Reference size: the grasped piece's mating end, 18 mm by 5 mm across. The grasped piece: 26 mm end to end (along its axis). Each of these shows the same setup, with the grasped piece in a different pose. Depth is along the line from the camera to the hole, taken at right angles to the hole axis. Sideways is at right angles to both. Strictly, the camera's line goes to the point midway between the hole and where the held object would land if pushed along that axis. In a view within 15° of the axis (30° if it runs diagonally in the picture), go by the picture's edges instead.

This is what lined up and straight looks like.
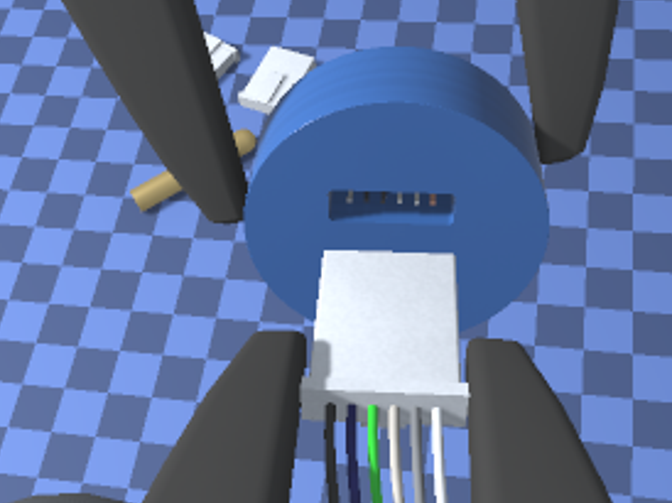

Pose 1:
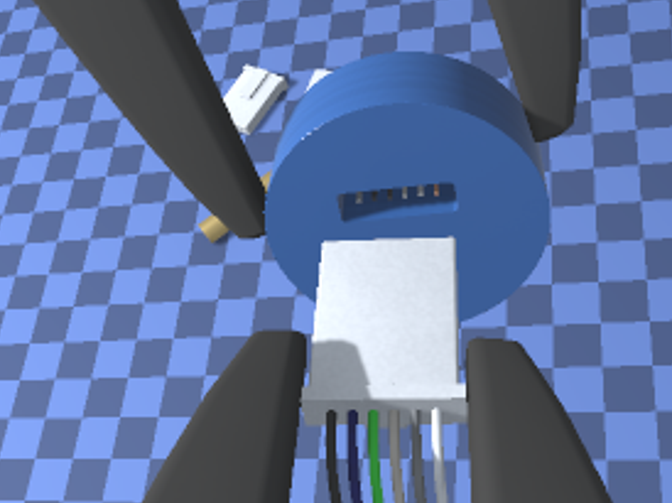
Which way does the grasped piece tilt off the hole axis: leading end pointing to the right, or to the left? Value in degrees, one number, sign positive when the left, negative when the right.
0

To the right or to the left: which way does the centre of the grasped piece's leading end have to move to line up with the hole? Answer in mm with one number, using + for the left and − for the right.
-0.8

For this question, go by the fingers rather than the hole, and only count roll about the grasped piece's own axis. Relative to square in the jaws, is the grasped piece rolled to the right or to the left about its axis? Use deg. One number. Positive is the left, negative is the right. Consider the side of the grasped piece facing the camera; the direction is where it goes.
6

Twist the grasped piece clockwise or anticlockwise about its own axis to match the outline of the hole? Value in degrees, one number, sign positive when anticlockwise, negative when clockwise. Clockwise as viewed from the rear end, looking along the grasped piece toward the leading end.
4

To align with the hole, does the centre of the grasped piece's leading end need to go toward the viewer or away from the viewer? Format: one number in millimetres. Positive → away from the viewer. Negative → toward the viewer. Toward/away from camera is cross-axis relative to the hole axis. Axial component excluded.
7.8

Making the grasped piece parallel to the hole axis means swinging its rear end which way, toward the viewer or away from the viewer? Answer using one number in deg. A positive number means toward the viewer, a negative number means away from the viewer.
8

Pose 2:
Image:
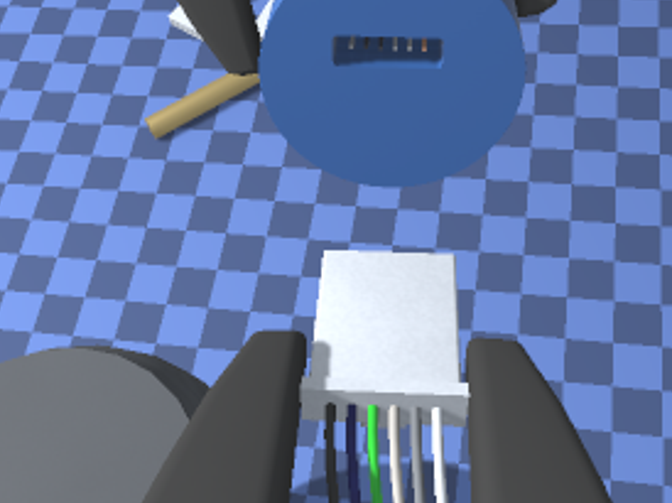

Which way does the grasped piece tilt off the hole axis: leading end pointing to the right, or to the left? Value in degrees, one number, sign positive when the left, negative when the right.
0

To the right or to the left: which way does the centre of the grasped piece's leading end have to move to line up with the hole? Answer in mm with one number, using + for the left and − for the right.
1.7

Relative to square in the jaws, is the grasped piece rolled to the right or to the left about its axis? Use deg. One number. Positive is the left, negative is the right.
0

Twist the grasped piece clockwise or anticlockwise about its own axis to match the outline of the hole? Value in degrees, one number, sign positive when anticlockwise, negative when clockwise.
0

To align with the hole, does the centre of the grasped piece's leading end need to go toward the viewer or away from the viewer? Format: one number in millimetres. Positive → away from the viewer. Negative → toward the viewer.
-7.4

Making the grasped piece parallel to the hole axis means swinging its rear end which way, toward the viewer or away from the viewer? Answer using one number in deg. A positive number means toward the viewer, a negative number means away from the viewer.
0

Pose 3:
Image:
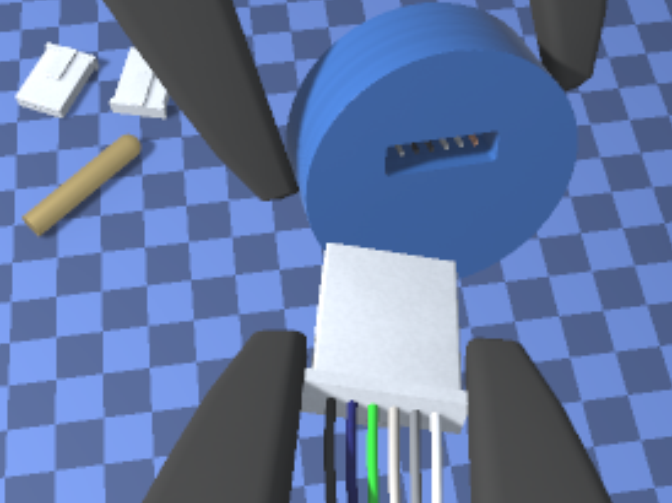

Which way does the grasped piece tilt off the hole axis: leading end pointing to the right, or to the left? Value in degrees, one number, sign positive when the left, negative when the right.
-16

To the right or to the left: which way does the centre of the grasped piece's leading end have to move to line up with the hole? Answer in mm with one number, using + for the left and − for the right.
-14.3

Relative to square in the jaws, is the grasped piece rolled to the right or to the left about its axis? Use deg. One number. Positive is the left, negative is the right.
-9

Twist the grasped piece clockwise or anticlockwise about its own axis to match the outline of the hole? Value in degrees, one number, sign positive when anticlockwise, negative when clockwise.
9

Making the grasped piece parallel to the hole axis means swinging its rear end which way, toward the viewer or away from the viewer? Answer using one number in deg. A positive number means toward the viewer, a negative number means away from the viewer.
-7

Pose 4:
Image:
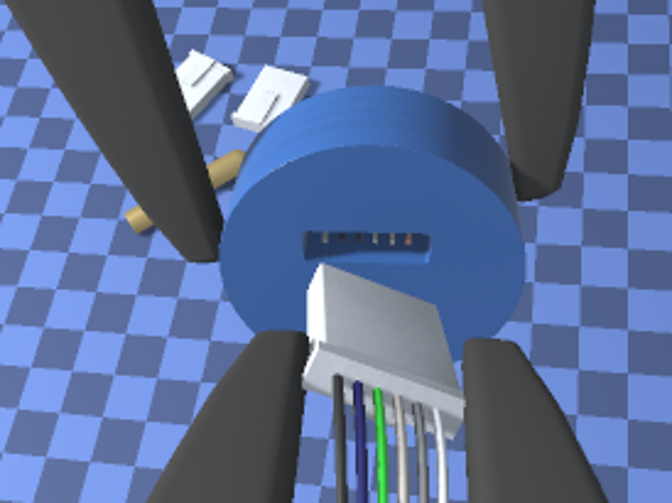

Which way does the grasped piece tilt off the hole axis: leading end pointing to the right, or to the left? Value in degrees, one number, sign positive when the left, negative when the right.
5

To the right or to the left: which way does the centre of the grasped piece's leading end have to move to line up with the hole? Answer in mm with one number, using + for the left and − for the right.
1.3

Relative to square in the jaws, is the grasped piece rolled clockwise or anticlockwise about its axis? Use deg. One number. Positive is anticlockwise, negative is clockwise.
-22

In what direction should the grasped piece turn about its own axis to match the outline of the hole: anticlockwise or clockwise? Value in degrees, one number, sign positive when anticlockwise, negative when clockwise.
24

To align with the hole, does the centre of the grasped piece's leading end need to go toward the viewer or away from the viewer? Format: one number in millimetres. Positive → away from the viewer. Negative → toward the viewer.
-1.3

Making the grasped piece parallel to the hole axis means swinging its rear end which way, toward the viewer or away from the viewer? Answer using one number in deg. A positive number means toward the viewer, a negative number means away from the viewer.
-17

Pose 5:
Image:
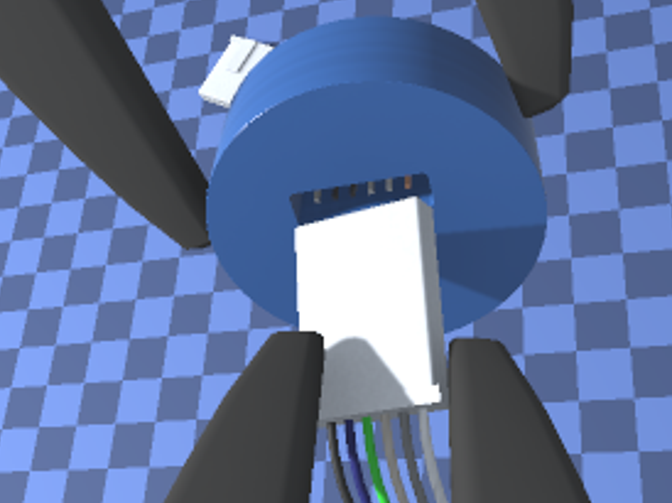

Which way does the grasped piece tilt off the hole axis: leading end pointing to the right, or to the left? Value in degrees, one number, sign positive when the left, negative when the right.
7

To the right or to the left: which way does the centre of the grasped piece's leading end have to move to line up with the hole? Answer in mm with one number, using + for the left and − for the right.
0.3

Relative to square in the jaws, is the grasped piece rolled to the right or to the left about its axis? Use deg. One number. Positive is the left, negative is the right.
27

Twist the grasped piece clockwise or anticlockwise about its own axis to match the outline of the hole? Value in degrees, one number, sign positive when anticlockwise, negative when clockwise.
-15

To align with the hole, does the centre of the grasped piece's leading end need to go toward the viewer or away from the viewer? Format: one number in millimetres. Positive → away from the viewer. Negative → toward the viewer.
0.0

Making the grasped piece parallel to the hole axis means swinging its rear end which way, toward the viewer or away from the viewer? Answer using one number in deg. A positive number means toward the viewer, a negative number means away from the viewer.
28

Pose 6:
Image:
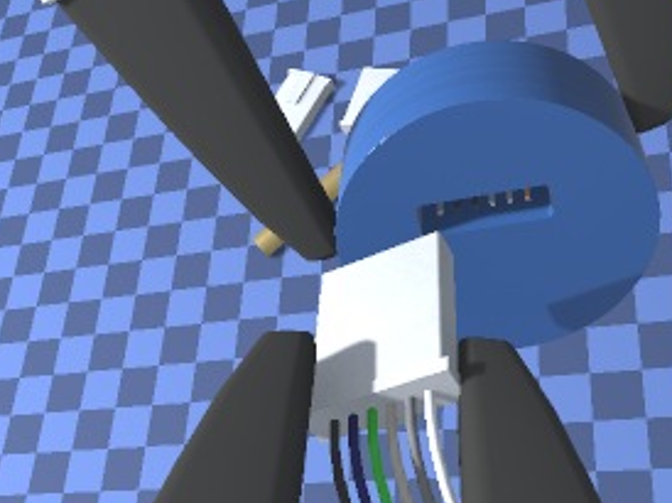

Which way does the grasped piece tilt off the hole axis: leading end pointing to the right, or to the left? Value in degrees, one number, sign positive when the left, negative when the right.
0

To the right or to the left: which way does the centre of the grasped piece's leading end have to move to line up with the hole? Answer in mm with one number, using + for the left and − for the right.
-13.7

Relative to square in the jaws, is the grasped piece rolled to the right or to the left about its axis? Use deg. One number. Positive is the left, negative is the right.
28

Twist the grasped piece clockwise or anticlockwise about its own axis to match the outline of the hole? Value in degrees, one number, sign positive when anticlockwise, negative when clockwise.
-14

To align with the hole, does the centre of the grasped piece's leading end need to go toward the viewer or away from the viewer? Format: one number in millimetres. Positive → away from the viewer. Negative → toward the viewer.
-2.7

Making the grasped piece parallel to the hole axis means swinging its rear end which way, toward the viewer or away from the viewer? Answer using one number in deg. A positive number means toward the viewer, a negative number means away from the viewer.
0

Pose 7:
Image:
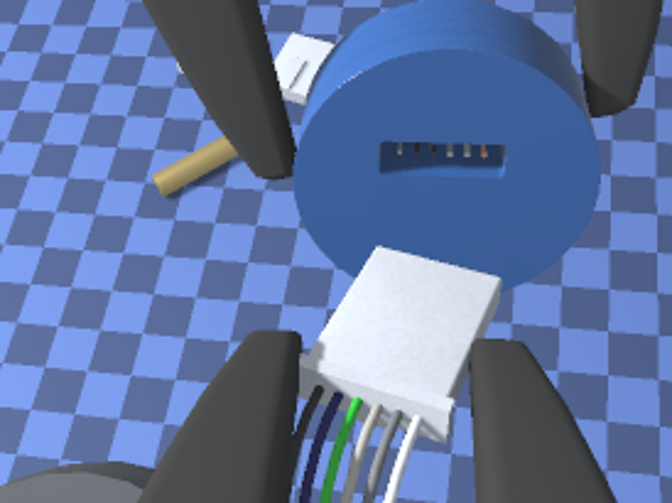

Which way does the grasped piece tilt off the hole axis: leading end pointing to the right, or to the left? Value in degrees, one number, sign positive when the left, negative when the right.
-19

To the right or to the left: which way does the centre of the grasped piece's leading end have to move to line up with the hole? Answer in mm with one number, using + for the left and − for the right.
-1.2

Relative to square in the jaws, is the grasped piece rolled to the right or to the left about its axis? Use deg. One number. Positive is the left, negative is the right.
-1

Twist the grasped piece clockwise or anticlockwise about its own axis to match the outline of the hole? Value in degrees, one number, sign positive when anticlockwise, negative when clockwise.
0

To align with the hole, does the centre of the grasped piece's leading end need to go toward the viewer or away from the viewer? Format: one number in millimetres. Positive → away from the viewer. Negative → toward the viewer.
-6.3

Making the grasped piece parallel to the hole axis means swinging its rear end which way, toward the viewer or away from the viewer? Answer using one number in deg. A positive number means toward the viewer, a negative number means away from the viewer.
-3
